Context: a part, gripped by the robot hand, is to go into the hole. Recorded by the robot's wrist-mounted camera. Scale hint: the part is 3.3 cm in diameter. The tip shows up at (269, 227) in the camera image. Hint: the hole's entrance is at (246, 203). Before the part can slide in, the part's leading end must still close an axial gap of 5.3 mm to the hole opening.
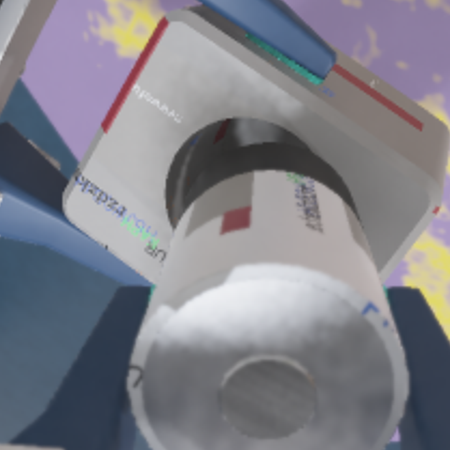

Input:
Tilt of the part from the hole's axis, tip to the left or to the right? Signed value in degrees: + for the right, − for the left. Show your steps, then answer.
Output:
Tip at (269, 227)
50 mm back along its center line: (268, 352)
If it were straight, that would be at (174, 346)
The difference has a component of 91.2 px to the right
At about 7.42 px/mm, that's 91.2 / 7.42 = 12.3 mm
Its back end leans asin(12.3 / 50) = 14° that way, so its tip points to the left
=> -14
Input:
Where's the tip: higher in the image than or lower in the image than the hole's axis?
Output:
lower
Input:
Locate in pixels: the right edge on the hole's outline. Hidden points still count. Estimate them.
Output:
(333, 211)
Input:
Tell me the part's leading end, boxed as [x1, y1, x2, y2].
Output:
[182, 142, 356, 307]
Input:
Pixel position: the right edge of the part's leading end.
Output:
(357, 228)
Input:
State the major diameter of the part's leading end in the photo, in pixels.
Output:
176
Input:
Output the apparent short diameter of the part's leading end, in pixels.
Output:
165
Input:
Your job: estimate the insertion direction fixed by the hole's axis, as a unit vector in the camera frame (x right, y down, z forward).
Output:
[0.29, -0.22, 0.93]
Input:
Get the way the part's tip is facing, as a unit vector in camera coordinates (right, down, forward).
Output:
[0.05, -0.22, 0.97]
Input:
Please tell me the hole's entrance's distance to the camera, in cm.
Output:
15.7 cm
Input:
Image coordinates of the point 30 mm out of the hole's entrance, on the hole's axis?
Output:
(195, 257)
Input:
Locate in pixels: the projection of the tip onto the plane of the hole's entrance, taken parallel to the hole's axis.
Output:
(276, 219)
